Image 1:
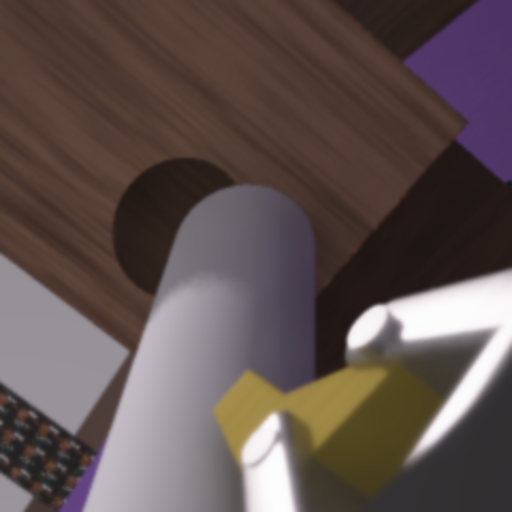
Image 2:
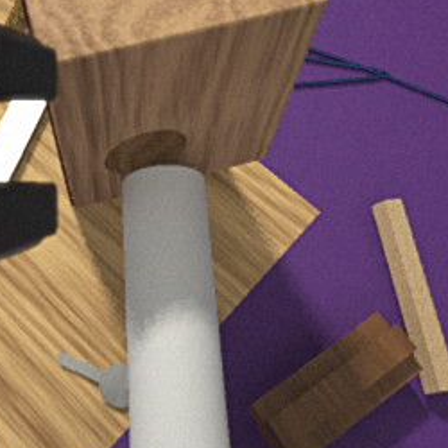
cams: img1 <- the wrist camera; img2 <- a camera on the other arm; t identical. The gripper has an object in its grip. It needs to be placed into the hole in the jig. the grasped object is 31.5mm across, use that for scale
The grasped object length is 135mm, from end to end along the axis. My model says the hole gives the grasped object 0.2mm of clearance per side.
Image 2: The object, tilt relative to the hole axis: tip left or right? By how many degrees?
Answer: right, 13°
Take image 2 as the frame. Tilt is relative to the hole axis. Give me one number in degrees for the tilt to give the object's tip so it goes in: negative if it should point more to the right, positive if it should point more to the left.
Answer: +13°
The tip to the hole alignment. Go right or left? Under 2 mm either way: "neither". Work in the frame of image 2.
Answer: left
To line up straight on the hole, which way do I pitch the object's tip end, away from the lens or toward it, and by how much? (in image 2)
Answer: Toward the lens, 2°
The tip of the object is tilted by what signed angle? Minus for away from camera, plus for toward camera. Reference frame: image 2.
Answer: -2°
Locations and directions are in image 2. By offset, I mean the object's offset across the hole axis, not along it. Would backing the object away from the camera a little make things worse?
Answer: Yes
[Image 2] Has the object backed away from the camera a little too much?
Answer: Yes
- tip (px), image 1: x=242, y=256
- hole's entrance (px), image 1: x=180, y=231
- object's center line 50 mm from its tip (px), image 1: x=226, y=352
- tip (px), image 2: x=163, y=183
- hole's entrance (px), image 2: x=146, y=152
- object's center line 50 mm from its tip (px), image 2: x=171, y=315
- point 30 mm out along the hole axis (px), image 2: x=170, y=227
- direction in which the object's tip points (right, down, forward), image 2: [-0.06, -0.89, 0.46]
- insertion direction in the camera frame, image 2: [-0.29, -0.85, 0.43]
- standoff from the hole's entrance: 8 mm
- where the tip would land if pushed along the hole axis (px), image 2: x=157, y=165
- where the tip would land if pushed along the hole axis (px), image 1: x=239, y=251
